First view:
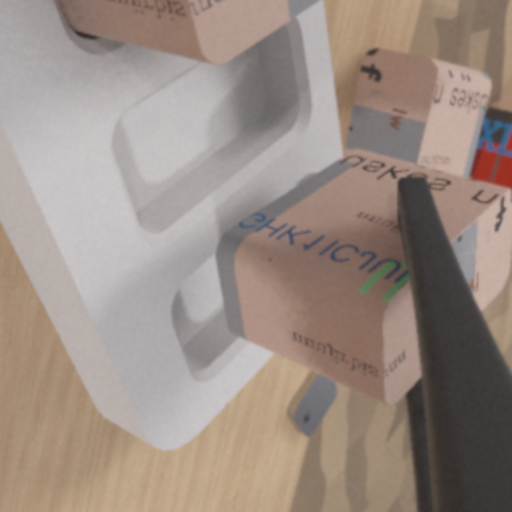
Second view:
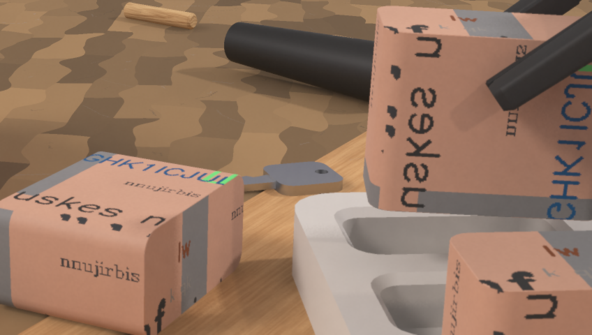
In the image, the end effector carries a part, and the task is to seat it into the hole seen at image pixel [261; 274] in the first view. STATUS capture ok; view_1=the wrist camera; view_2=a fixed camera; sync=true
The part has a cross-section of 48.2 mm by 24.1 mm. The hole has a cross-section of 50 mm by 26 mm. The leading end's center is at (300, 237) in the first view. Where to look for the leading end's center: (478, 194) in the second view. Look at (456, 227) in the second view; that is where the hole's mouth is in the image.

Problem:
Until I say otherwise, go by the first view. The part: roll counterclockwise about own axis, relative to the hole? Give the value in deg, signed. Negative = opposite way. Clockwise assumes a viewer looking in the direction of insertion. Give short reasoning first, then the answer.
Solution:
Across its leading end, its midline runs from (295, 186) to (305, 284)
Matched to the hole, that would run from (290, 190) to (309, 279)
So it's rolled about 8° clockwise
=> -8
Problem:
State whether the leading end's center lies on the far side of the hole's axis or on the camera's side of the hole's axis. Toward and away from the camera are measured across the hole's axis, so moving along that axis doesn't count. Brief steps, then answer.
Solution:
The first view: leading end at (300, 237), hole at (261, 274)
The second view: leading end at (478, 194), hole at (456, 227)
Let g be the gap along the axis, d the offset away from the first view's camera, and s the offset downward in the first view
s ≈ -10.8 mm
In the first view it looks 4.5 mm out along the axis: 0.82 g + 0.57 d + 0.02 s = 4.5
In the second view it looks 3.8 mm across the axis (right is positive): -0.85 d + 0.53 s = 3.8
Solving: g = 13.5 mm, d = -11.2 mm
=> Camera's side
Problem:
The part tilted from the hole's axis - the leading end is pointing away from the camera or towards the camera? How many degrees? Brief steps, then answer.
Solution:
If it were straight, the part would be seen about 57° from end-on
It's seen about 55° from end-on
Its back end leans 57 - 55 = 2° towards the camera, so its leading end points away from the camera
=> Away, 2 deg
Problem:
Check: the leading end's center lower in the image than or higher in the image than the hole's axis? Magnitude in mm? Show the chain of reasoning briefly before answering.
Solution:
Leading end at (300, 237), hole at (261, 274)
Gap along the axis ≈ 13.5 mm
Pushed straight in, it lands at (251, 219)
Its miss has a component of 47.7 px up in the image
Scale that way ≈ 4.43 px/mm
Offset = 47.7 / 4.43 = 10.8 mm
=> Higher, 10.8 mm
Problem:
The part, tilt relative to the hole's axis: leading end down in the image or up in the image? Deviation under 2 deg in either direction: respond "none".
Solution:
none
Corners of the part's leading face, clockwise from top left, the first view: (211, 239), (363, 142), (367, 235), (229, 342)
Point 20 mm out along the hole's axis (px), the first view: (331, 303)
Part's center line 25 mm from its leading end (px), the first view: (400, 272)
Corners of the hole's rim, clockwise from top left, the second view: (338, 210), (541, 206), (582, 246), (361, 251)
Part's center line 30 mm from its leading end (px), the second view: (494, 58)
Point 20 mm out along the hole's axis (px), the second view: (464, 144)
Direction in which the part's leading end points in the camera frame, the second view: [-0.06, 0.94, 0.33]
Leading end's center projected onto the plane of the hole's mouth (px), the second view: (472, 253)
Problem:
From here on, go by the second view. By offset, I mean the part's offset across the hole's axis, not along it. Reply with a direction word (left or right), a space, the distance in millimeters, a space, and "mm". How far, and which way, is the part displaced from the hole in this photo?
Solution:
right 4.0 mm
